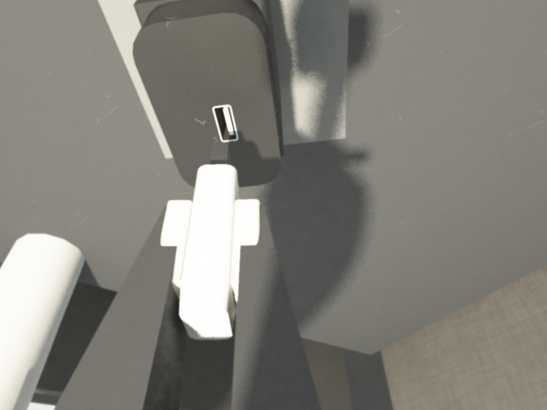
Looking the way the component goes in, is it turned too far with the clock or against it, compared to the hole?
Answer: With it
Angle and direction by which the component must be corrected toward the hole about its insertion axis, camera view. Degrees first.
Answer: 8° counterclockwise
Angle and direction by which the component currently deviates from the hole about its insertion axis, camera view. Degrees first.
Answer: 8° clockwise
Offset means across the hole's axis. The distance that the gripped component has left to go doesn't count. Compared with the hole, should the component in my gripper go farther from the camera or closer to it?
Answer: It should go closer to the camera.
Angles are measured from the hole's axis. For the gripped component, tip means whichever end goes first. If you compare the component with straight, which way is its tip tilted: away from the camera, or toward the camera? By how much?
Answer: Toward the camera, 3 degrees
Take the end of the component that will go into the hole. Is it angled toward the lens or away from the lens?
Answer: Toward the lens
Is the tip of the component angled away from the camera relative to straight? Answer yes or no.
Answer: no
